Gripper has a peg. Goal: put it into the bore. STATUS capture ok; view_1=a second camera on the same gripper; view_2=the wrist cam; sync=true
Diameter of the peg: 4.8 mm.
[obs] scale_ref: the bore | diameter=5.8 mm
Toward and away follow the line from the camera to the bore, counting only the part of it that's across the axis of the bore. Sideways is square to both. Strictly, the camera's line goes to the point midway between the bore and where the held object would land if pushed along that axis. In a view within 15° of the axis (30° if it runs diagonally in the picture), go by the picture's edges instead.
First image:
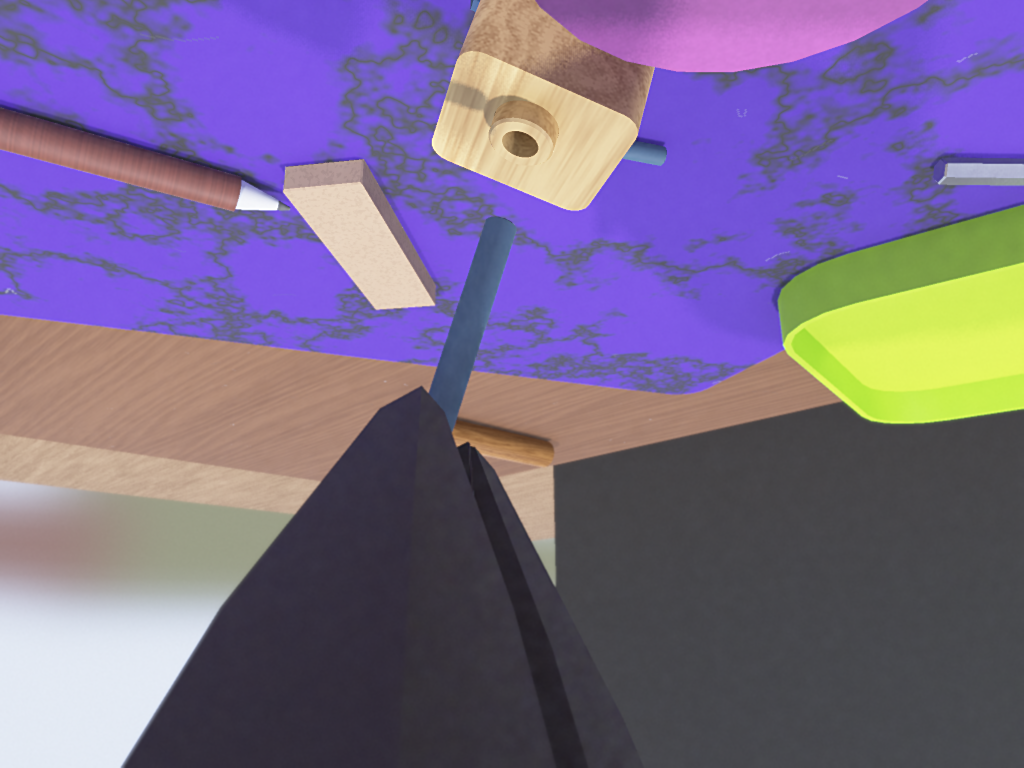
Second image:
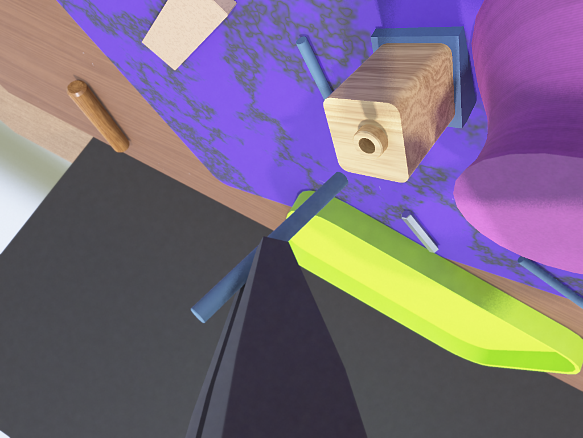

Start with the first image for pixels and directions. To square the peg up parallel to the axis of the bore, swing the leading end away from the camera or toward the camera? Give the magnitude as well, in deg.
7 degrees away

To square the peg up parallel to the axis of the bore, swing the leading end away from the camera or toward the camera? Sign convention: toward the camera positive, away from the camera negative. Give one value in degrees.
-7
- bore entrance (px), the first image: (520, 144)
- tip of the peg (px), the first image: (501, 224)
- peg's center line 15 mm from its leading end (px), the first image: (471, 315)
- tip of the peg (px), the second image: (341, 178)
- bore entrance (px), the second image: (366, 145)
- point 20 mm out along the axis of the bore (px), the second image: (331, 186)
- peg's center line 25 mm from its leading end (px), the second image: (283, 233)
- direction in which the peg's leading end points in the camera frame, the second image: [0.67, -0.63, 0.40]
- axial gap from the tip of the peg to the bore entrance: 14.6 mm
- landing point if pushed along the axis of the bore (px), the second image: (367, 148)
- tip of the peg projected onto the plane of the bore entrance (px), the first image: (526, 147)

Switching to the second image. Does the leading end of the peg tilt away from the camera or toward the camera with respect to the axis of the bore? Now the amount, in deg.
5 degrees toward

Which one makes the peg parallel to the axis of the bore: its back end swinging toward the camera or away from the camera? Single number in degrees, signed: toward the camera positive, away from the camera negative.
5
